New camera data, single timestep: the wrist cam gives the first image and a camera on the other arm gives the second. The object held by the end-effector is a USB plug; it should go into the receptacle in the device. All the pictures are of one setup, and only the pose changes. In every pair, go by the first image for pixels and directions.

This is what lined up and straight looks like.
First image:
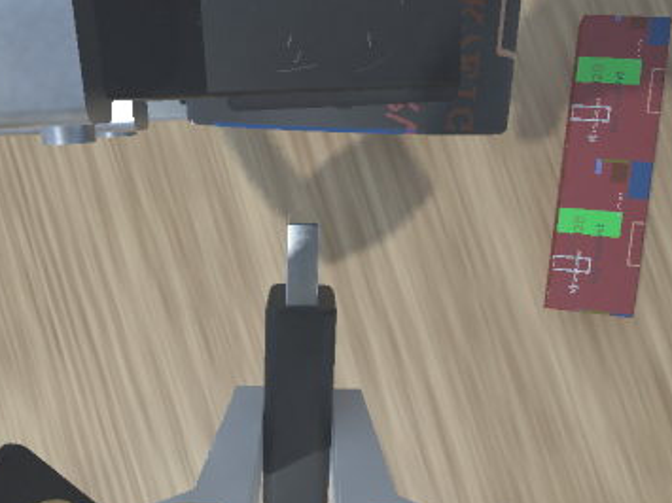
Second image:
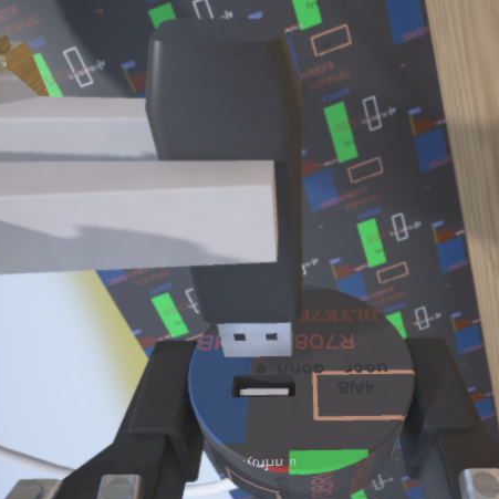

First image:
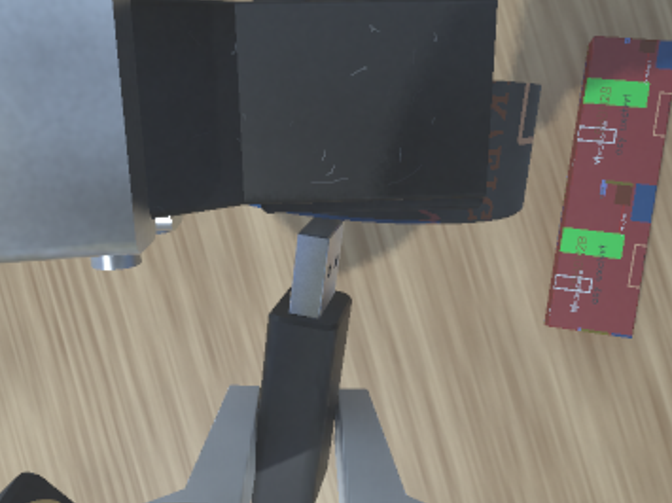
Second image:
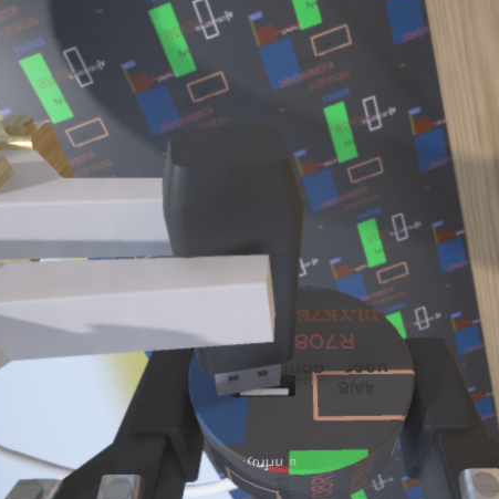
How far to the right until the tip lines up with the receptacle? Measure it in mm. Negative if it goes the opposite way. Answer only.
+1
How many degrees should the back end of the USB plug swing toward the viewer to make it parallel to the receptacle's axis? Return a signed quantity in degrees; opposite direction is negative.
+3.4
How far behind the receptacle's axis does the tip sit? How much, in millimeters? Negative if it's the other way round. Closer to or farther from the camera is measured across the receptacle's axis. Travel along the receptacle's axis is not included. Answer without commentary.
-3
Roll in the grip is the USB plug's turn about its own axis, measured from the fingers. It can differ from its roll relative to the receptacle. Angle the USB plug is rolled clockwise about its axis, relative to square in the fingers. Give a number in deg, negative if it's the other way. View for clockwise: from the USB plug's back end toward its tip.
-12.7
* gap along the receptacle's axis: 3 mm

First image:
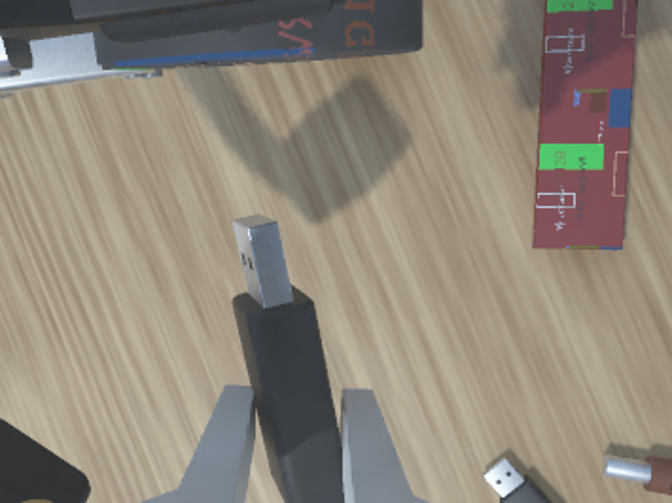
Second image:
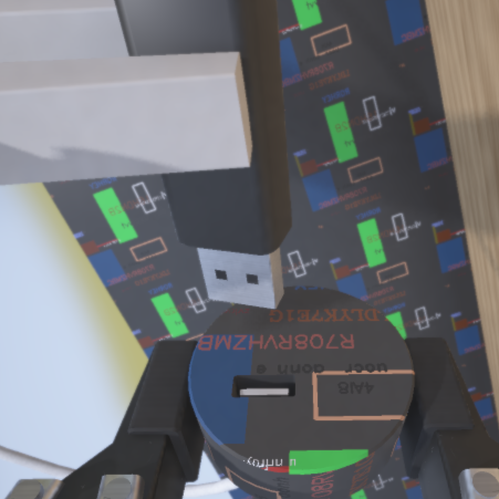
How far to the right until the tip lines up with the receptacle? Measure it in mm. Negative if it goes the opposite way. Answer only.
-3
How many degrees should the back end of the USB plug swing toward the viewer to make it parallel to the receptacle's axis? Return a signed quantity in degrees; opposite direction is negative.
-3.2
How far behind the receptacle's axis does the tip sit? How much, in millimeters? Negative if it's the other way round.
-2
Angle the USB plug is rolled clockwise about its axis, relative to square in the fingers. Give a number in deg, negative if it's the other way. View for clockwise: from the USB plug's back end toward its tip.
+16.3
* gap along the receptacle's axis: 22 mm

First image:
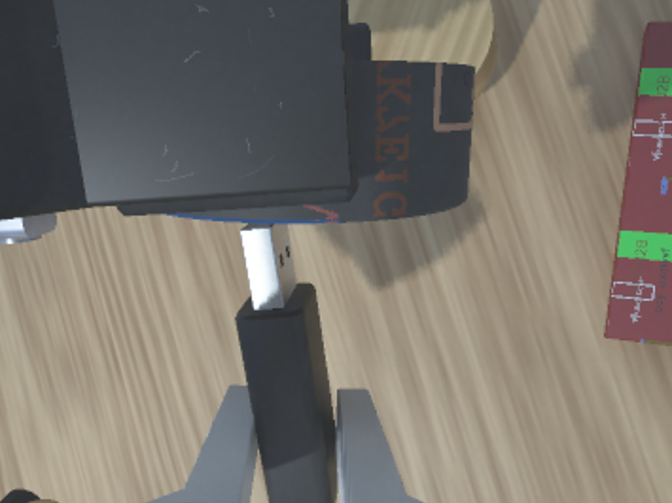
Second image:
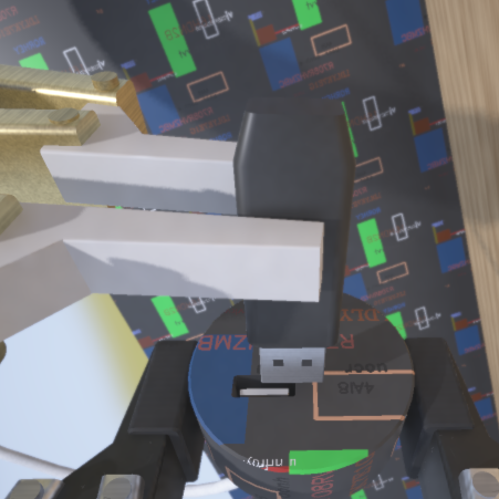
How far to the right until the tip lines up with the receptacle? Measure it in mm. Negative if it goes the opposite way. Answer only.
-2
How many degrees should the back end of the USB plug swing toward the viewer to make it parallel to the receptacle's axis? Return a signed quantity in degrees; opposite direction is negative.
0.0
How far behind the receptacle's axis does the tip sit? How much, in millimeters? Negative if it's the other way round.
+6
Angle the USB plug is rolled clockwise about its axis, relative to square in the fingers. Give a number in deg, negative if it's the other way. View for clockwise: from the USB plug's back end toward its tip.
-8.1
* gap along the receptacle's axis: 3 mm
